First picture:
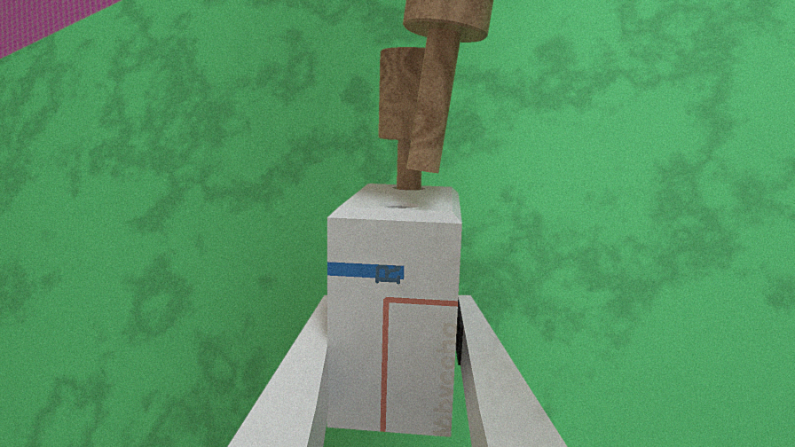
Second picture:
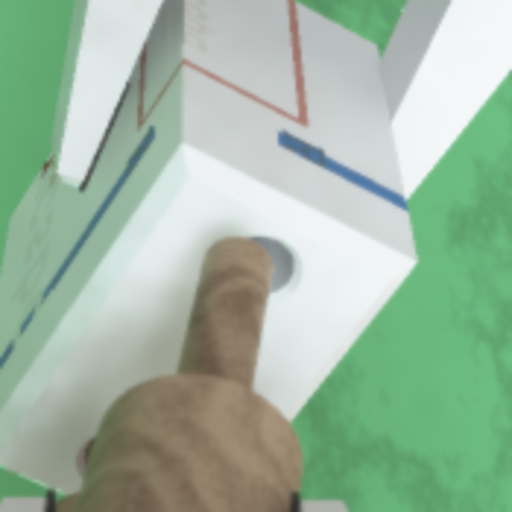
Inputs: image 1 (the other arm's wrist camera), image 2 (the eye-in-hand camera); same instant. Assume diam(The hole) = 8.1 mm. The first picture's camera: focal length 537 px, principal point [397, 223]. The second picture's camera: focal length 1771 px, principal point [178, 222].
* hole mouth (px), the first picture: [398, 204]
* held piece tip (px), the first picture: [422, 170]
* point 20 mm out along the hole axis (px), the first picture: [401, 121]
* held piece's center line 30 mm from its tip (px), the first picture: [444, 36]
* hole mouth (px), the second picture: [258, 271]
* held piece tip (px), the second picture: [237, 266]
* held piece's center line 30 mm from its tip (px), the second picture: [200, 447]
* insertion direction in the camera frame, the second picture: [0.01, -0.54, 0.84]
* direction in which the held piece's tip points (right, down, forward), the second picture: [0.14, -0.53, 0.84]
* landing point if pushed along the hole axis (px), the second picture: [236, 220]
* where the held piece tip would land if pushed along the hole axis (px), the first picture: [421, 208]

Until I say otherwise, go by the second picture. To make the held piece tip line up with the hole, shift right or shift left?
right

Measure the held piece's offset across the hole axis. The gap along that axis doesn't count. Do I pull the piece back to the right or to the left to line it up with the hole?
right

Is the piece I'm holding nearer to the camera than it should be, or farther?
It's nearer than it should be.

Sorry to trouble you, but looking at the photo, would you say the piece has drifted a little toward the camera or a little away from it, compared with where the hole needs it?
toward

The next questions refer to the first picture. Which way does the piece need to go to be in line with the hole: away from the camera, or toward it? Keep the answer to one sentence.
It needs to go away from the camera.

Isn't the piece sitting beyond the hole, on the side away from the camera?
No
